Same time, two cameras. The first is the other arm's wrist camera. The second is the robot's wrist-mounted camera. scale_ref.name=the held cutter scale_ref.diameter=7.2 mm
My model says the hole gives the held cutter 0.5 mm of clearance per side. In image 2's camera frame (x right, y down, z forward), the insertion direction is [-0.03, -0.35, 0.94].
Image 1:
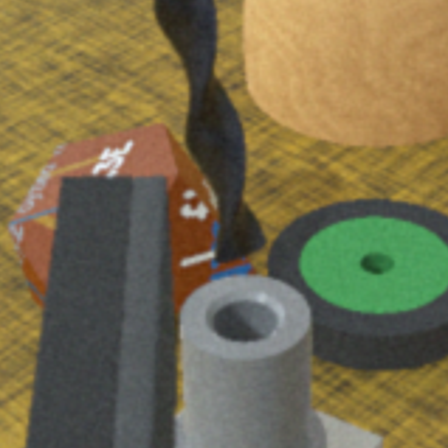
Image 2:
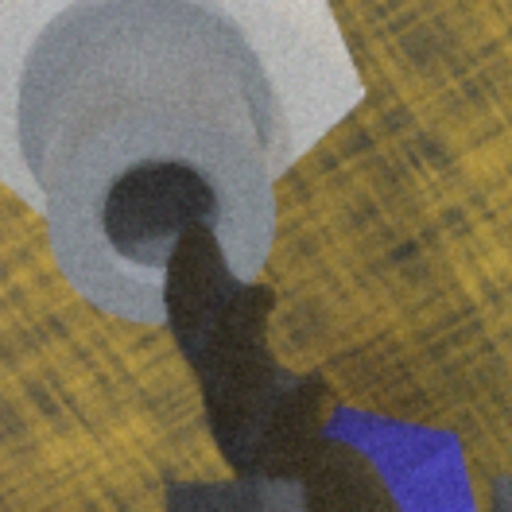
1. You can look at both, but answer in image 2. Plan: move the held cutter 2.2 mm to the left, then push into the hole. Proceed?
No. Tilt the held cutter's rear end 4° to the left and 9° further from the camera, pivoting on its leading end. Then make that move, and slide it straight in.
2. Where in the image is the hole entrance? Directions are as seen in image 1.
(245, 316)
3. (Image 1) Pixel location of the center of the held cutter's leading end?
(240, 250)
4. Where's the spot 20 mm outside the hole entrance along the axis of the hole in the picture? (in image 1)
(241, 182)
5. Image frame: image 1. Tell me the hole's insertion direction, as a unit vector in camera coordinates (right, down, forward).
[0.02, 0.91, 0.42]
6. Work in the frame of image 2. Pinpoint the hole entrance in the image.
(161, 220)
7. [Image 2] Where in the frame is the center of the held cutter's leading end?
(204, 271)
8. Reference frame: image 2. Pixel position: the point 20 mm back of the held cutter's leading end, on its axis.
(248, 364)
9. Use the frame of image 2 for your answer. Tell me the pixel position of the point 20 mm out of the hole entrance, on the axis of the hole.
(183, 350)
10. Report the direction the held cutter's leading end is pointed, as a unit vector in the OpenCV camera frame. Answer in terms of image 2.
[-0.08, -0.19, 0.98]
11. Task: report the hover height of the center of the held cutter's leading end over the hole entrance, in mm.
8.3 mm
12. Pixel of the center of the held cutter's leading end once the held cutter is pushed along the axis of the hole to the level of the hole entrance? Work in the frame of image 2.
(194, 221)
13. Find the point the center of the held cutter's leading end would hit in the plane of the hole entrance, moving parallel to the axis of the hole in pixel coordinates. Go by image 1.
(241, 304)
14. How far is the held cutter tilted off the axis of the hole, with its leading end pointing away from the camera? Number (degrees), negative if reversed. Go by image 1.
-1
